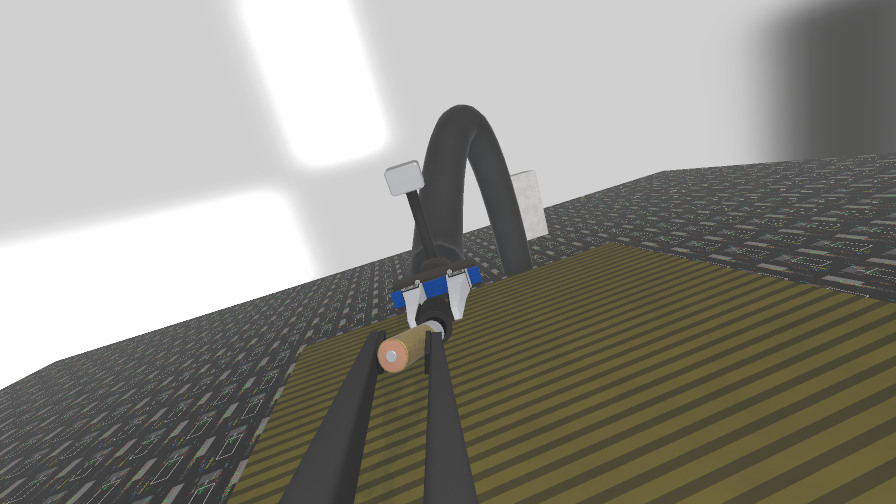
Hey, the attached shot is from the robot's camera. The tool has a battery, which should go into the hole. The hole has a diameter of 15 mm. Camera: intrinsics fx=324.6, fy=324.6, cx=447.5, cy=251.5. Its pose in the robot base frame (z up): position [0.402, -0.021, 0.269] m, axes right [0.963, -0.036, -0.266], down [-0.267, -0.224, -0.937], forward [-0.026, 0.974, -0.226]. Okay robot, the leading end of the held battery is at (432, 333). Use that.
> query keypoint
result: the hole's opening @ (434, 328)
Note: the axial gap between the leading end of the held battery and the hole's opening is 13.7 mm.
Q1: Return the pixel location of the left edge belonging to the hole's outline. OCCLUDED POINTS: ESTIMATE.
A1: (422, 328)
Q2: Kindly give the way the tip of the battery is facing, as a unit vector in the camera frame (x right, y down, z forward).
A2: [0.29, 0.05, 0.96]
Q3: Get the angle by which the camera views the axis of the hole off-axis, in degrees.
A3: 18.4 degrees
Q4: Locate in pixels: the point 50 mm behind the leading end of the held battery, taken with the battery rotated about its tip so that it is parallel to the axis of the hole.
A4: (429, 374)
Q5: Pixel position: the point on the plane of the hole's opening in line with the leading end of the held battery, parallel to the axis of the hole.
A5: (432, 325)
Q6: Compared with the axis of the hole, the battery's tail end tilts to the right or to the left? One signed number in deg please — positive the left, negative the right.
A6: 18.7
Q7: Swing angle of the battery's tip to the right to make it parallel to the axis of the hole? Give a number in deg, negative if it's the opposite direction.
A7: -18.7
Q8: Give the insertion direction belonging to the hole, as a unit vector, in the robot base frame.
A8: [-0.03, 0.99, -0.14]
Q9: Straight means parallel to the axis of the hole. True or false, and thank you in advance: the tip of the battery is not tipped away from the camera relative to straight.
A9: False
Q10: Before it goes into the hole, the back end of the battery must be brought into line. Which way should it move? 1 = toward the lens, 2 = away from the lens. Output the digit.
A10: 2
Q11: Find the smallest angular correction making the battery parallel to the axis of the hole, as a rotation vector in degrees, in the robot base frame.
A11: [12, 2, 15]
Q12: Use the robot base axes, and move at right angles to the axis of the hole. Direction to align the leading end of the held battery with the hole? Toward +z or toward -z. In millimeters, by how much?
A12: -z, 2 mm
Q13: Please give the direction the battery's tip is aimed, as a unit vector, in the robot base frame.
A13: [0.24, 0.91, -0.34]
